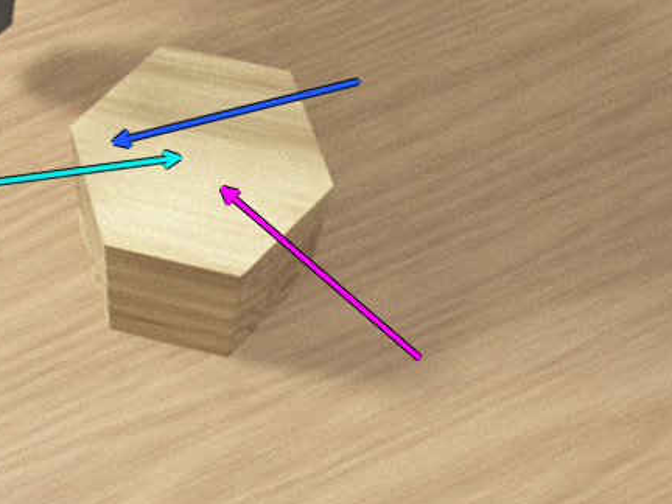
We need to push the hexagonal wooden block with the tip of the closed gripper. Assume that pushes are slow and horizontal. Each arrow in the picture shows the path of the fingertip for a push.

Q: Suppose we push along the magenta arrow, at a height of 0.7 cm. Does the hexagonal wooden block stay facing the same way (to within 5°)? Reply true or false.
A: false
